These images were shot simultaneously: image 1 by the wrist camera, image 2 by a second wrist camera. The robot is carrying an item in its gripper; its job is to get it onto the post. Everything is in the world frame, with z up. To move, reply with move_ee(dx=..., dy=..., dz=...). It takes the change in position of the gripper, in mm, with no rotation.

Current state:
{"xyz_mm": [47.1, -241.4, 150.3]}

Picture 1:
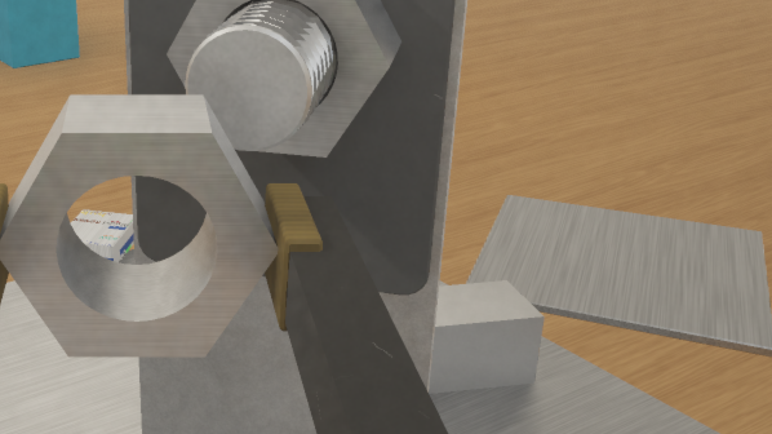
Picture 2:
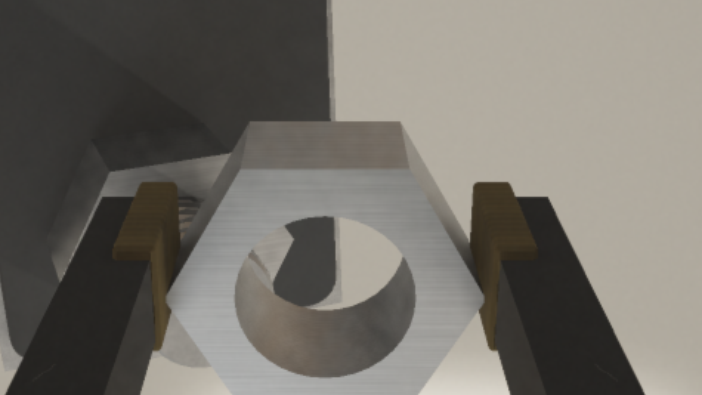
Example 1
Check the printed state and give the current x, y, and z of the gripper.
[47.1, -241.4, 150.3]
